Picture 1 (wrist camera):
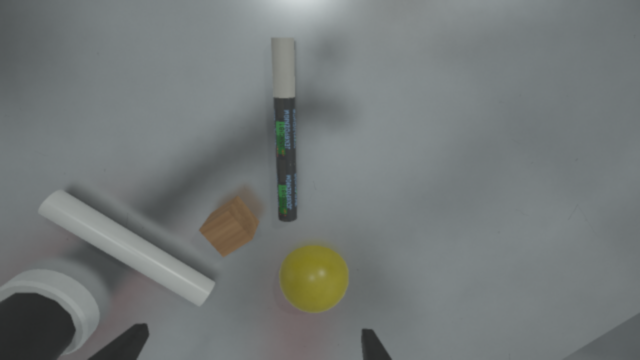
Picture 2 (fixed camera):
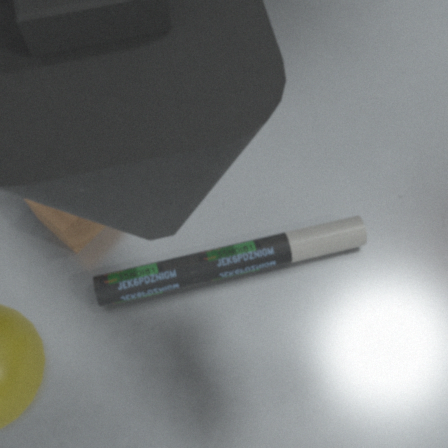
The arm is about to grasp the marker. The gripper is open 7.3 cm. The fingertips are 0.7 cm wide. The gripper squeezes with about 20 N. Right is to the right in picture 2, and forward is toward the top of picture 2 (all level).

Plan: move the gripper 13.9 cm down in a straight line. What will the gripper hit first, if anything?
Nothing
